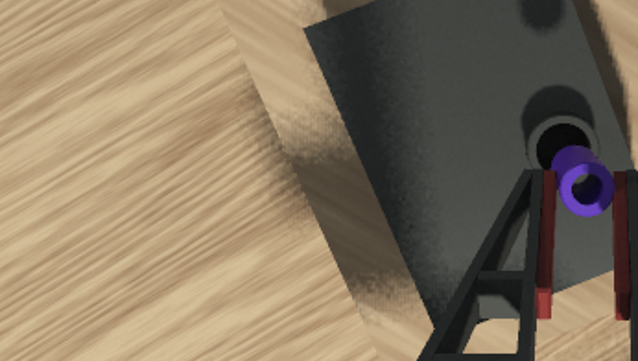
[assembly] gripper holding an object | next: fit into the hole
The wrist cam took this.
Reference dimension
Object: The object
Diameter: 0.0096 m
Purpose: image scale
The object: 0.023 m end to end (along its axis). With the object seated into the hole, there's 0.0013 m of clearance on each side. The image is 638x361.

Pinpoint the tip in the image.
[575, 169]
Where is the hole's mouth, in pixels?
[563, 150]
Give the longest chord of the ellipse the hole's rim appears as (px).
55 px
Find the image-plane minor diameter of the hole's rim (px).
54 px
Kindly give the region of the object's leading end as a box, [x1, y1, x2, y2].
[550, 145, 599, 193]
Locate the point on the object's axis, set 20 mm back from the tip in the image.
[586, 186]
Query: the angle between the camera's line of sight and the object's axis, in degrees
10°
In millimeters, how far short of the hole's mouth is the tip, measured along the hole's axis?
Unclear when looking along the axis: roughly 19 to 41 mm. A look from the side would settle it.
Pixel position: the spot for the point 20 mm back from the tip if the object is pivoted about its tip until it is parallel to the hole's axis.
[586, 186]
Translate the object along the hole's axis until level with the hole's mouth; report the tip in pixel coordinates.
[563, 152]
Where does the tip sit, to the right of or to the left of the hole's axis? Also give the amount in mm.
0 mm
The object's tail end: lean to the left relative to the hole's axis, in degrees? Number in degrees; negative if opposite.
0
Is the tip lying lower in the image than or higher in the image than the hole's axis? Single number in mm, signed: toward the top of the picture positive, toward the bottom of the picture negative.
0
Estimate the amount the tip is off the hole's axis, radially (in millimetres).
0 mm
